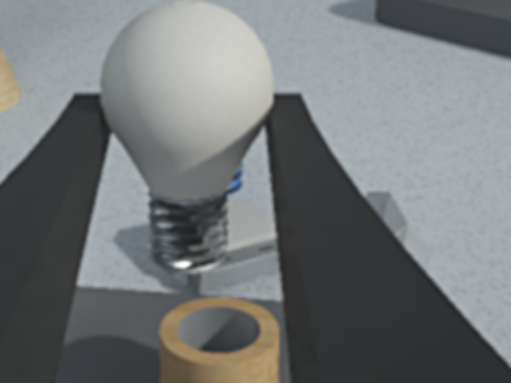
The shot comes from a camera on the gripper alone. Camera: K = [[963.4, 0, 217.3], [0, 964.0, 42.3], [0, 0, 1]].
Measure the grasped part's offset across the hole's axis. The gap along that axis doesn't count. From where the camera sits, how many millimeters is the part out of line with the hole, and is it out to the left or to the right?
5.3 mm, to the left
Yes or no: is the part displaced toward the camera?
No
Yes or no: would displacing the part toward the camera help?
Yes
